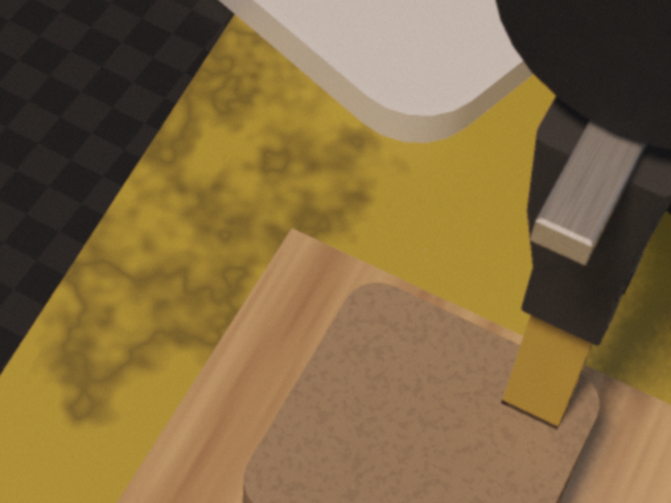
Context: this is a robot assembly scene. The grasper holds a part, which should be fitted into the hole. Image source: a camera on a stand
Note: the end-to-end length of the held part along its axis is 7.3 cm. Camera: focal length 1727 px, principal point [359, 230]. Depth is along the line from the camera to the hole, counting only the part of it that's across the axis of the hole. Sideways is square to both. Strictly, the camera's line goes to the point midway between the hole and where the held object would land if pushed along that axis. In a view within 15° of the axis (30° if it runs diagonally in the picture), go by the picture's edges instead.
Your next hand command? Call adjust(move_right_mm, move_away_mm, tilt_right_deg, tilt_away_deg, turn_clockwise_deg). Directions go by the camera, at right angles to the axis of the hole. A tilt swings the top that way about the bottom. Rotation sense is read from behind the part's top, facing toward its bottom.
adjust(0.0, 0.0, 0, 0, 0)
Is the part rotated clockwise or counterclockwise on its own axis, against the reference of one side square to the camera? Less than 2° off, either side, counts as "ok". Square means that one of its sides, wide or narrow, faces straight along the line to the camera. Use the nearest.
clockwise
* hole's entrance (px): [534, 405]
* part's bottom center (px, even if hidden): [535, 403]
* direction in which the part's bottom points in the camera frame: [-0.08, 0.54, 0.84]
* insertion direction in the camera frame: [-0.08, 0.54, 0.84]
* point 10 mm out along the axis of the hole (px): [541, 384]
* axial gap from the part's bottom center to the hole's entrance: 1.1 mm
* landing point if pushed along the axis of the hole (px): [534, 405]
